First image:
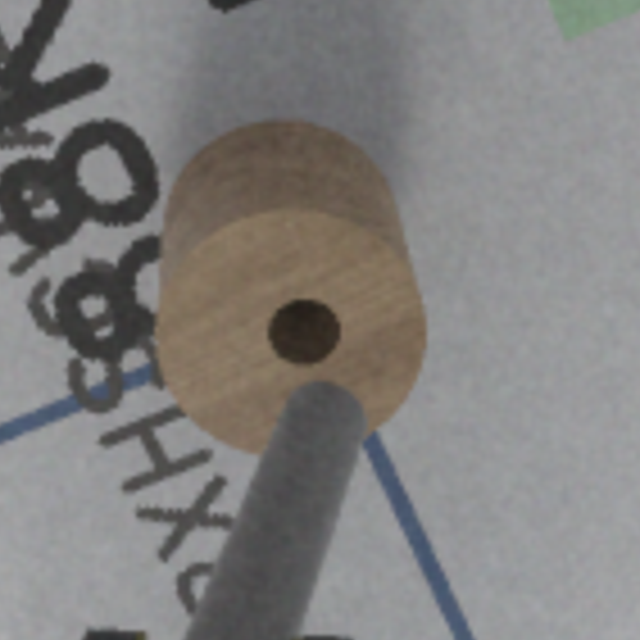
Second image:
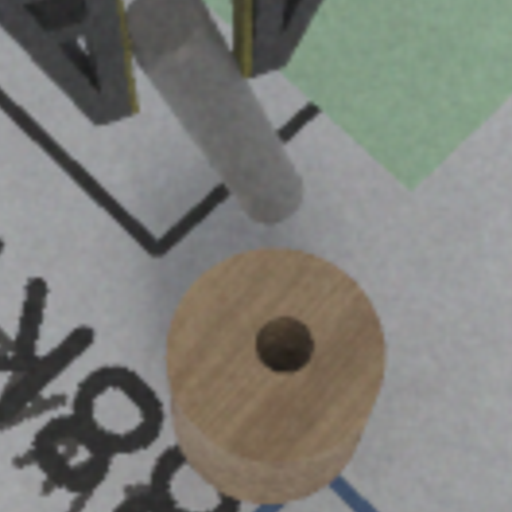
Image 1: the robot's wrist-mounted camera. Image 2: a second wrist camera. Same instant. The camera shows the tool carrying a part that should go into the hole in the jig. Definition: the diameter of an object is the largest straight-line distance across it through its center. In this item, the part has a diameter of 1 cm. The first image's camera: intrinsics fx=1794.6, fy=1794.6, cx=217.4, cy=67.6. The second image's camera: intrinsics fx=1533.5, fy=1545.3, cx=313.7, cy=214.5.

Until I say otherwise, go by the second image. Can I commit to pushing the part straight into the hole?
No. Swing the part's rear end 12 degrees right and 6 degrees to the far side, pivoting on its leading end. Move the part 5 mm right and 10 mm to the near side. Then guide it straight in.
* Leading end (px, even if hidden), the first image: (325,416)
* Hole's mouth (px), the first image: (304,332)
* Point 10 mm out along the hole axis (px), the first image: (307,363)
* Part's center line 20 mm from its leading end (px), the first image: (293,502)
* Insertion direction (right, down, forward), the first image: [0.00, -0.29, 0.96]
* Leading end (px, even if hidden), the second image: (272,194)
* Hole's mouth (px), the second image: (284,344)
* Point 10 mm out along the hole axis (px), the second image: (287,328)
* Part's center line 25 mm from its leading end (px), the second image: (238,140)
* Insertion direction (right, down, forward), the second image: [-0.06, 0.36, 0.93]
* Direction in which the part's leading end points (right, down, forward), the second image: [0.16, 0.28, 0.95]
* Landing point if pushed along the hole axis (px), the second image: (263,289)
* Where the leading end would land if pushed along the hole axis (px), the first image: (305,261)
